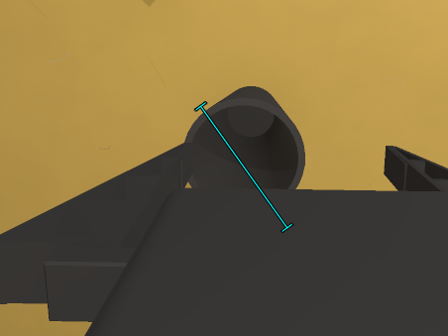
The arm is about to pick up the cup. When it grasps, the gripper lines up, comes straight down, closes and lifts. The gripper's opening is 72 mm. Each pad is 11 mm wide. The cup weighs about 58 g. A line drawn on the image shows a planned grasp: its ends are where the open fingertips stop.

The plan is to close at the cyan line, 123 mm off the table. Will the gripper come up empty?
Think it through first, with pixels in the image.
Open fingertips: (200, 106) and (287, 227)
Way in: clear.
Between the pads: nothing. They close 10 mm short of it.
Answer: Yes
